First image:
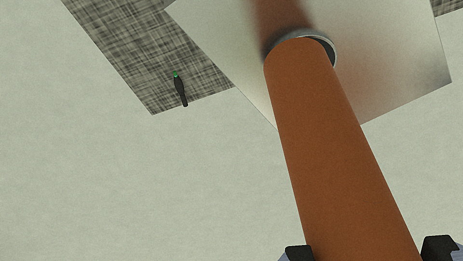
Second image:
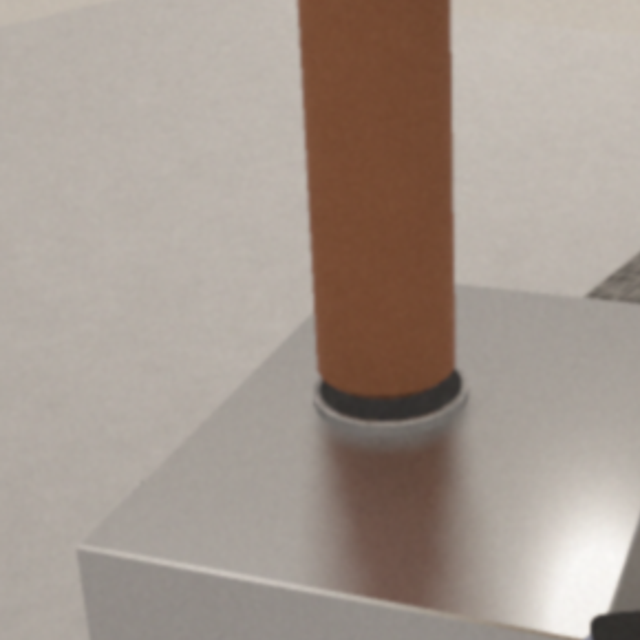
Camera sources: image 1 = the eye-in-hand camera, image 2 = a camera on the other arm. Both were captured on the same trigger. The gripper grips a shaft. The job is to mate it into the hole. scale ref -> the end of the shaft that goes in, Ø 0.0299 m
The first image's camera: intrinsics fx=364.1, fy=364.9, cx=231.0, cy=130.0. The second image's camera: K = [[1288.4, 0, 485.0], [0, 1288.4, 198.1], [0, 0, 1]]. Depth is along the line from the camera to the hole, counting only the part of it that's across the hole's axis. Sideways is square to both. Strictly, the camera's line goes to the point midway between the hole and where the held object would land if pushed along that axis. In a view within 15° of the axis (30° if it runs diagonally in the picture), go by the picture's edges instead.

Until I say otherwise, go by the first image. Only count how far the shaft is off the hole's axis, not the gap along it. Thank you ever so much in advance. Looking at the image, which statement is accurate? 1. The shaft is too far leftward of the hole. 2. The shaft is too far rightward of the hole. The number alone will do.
1

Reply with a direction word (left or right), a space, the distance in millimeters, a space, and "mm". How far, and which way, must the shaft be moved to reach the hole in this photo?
right 3.7 mm

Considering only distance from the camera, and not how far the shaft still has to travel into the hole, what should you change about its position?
Move it farther from the camera
